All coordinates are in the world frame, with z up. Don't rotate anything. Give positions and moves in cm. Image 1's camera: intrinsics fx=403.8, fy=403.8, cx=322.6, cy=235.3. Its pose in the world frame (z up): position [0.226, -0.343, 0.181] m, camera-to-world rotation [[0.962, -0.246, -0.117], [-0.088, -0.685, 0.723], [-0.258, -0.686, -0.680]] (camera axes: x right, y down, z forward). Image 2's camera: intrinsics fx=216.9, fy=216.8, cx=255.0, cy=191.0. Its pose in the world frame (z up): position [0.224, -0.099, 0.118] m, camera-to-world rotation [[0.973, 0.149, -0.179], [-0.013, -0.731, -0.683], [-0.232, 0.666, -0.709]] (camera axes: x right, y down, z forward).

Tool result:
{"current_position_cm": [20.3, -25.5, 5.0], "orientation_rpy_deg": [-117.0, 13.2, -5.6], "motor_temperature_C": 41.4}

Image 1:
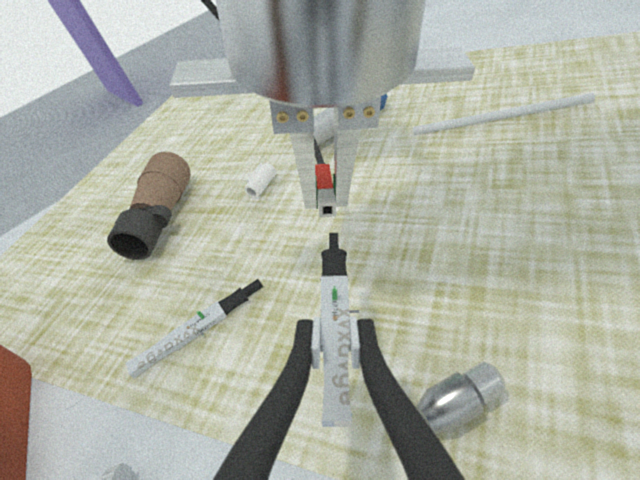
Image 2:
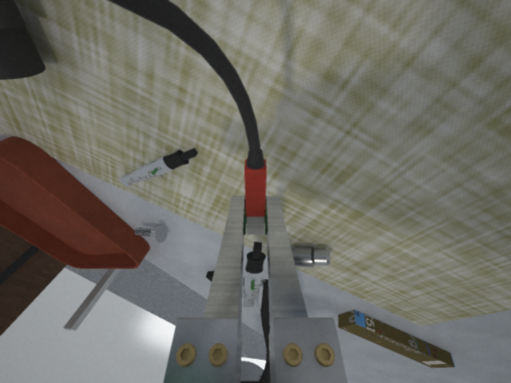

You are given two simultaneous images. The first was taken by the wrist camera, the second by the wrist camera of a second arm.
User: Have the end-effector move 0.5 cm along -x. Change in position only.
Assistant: [-0.5, 0.0, 0.0]
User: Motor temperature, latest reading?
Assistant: 41.4 C
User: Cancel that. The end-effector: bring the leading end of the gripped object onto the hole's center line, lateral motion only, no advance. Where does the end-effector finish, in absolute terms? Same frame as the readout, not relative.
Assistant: [20.2, -25.5, 5.3]
